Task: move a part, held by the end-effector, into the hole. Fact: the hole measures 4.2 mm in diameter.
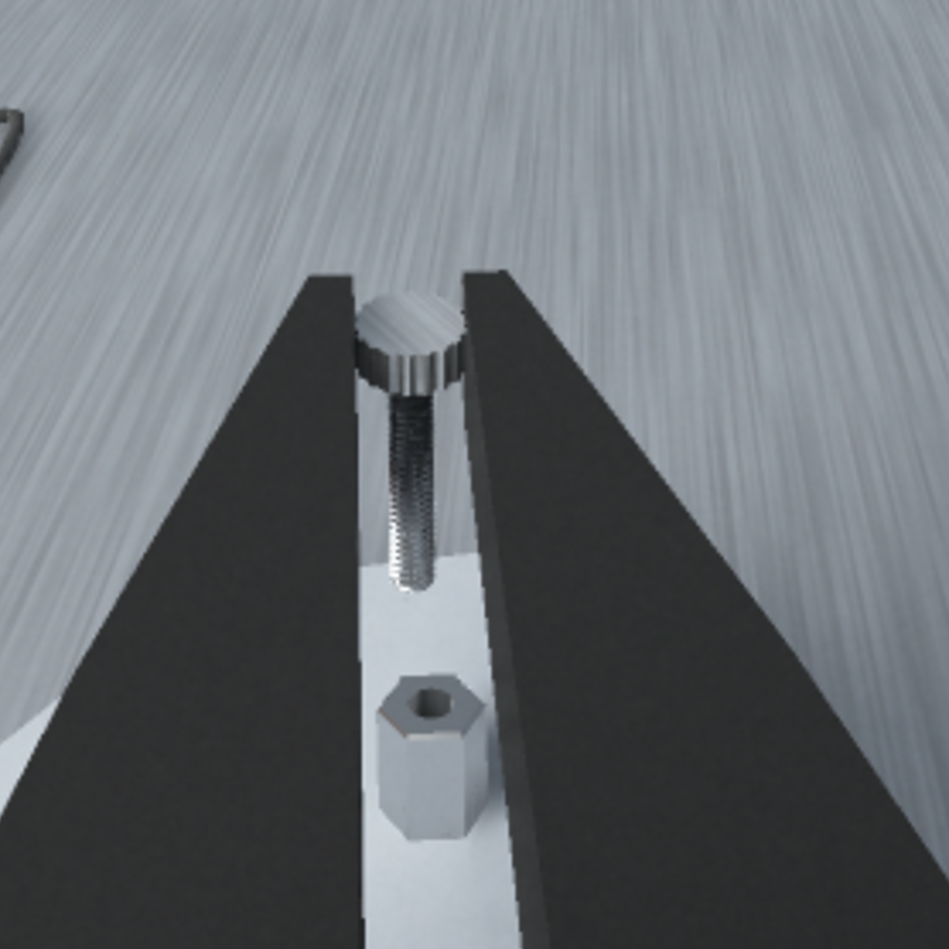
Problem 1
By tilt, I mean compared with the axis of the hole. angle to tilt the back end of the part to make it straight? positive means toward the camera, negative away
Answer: -6.6°

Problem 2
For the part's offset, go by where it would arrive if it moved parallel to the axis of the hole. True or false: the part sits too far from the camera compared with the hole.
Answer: False

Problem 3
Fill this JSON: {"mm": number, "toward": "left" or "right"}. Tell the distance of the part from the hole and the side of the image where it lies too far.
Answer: {"mm": 1.4, "toward": "left"}

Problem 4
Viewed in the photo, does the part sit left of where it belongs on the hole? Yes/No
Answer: Yes

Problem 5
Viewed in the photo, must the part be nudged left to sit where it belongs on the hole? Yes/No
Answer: No
